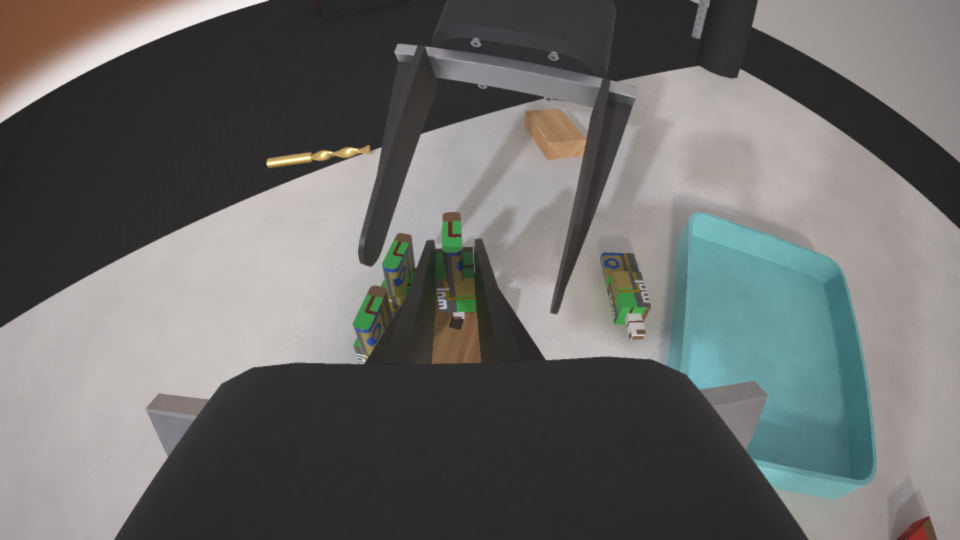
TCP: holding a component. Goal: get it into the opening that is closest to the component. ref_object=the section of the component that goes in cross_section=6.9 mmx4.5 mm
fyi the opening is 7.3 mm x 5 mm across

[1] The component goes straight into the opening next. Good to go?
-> Not yet. Swing the component's rear end 2 deg to the right and 3 deg further from the camera, pivoting on its bottom. Roll it 15 deg clockwise, as seen from its rear end. Shift the component 1.1 mm to the left and 1.2 mm nearer to the camera. Then slide it straight in.
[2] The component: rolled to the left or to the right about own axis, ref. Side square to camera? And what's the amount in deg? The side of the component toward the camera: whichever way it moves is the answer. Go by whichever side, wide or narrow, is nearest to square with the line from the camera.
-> Left, 3 deg
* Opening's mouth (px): (456, 321)
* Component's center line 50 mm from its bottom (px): (451, 231)
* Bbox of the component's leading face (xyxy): [454, 306, 464, 319]
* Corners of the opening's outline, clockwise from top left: (453, 313), (464, 315), (460, 329), (449, 327)
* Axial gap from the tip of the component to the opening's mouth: 4.5 mm
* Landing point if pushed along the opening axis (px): (459, 319)
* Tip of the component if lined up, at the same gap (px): (456, 315)
